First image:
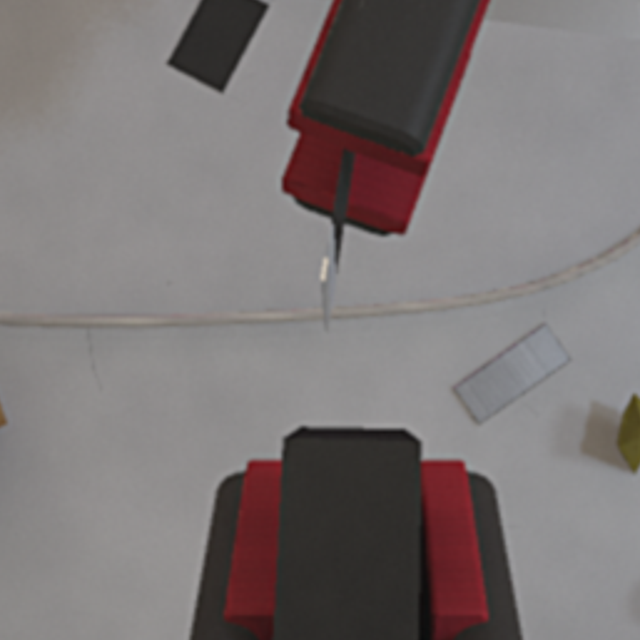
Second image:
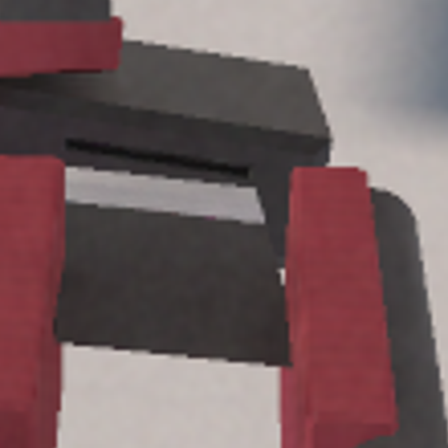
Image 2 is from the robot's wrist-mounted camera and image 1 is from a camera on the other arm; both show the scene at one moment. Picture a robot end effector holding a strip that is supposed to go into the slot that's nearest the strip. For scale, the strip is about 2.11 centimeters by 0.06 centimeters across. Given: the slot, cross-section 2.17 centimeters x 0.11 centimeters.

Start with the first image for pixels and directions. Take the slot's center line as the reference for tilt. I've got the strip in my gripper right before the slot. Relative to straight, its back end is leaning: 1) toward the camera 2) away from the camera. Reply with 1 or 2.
2
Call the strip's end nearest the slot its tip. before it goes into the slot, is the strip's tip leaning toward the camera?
yes
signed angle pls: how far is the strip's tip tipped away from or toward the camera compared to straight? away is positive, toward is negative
-5°
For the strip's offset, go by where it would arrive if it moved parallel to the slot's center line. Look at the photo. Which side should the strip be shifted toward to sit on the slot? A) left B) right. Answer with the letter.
B
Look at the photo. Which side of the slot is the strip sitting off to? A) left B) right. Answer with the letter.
A
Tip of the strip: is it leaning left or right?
Left.
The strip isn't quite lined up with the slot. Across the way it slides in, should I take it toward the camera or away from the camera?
away
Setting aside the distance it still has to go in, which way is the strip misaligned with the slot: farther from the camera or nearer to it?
Nearer
